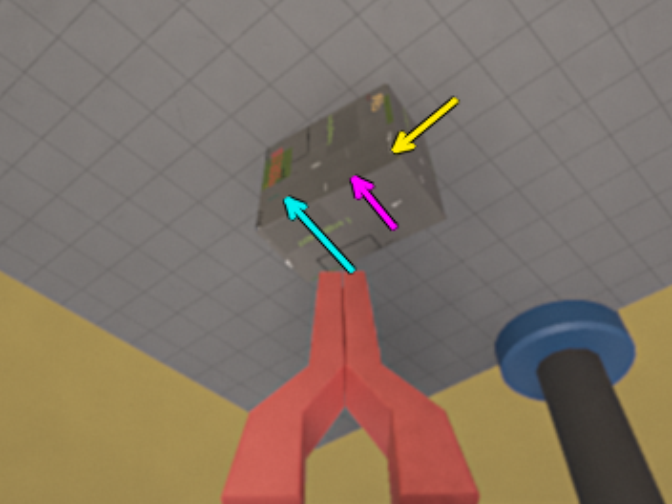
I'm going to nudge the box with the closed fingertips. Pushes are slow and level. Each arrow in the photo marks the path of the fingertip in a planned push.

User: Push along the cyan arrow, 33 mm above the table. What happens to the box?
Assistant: It slides, and turns clockwise by about 40° (seen from above).
